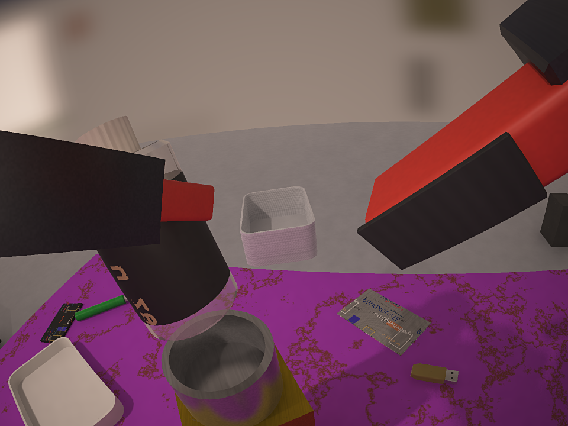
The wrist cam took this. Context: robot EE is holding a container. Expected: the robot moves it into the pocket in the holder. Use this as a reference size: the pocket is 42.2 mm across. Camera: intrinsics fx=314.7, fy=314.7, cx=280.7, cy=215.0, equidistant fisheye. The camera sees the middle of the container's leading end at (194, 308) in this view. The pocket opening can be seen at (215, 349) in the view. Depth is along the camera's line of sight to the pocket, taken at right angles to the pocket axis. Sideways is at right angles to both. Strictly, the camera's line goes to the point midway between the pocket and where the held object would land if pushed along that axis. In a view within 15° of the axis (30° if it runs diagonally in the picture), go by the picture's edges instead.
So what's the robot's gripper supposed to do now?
Tilt the container's tail end 9 deg to the right and 10 deg toward the viewer, pivoting on its bottom. Move the container 1.6 mm to the right and 2.3 mm toward the viewer. Then guide it straight in.
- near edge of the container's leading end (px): (202, 332)
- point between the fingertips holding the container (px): (140, 197)
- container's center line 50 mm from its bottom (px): (128, 190)
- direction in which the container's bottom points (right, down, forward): [0.34, 0.87, 0.35]
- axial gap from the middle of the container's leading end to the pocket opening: 23.5 mm
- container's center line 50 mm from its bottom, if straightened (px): (151, 186)
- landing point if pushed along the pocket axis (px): (210, 347)
